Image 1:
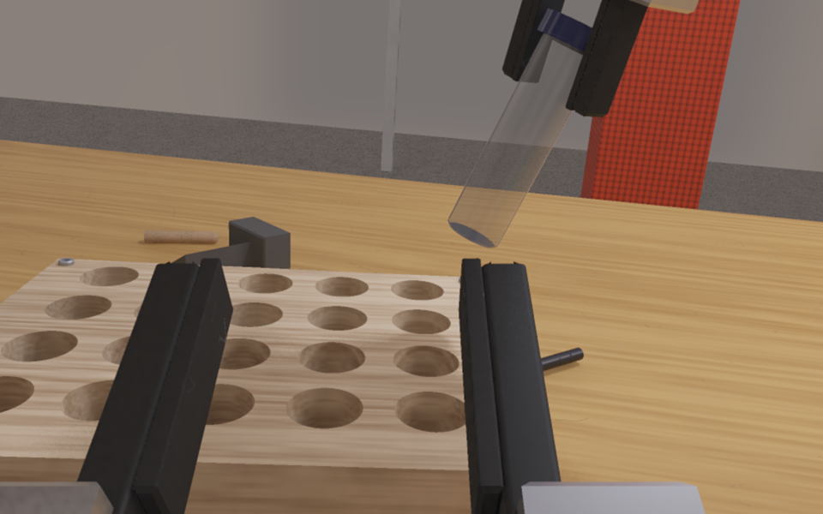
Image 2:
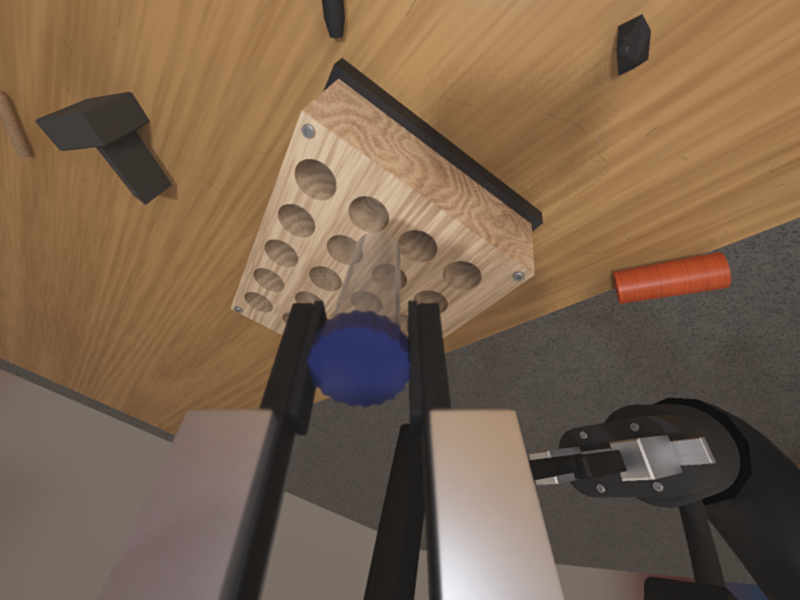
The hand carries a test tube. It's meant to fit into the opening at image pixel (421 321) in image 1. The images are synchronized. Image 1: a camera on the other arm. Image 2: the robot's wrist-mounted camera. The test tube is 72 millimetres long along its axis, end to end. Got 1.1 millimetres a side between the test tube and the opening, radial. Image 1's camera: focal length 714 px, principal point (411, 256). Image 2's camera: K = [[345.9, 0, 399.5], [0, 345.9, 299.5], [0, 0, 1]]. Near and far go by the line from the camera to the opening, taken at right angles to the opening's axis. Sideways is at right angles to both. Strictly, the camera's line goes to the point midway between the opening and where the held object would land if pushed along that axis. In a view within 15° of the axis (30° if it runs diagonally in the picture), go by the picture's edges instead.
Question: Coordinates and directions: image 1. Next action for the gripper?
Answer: Swing the test tube's tail end 22° left, pivoting on its tip. Shift the test tube 15 mm left and 7 mm farther from the camera. Then guide it straight in.
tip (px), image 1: (471, 234)
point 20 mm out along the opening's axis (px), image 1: (425, 268)
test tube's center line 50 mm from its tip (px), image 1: (546, 93)
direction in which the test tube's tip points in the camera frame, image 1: [-0.43, 0.85, 0.29]
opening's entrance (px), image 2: (368, 215)
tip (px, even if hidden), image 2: (377, 252)
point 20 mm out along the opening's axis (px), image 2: (356, 239)
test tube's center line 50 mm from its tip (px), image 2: (367, 318)
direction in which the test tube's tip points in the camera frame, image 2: [0.00, -0.48, 0.87]
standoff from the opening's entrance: 35 mm
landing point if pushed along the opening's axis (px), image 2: (396, 206)
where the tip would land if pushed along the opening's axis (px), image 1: (462, 333)
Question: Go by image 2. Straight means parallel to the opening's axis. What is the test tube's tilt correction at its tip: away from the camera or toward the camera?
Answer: The tip needs 22° toward the camera.
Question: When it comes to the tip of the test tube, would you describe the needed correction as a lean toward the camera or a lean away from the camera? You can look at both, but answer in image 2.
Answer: Toward
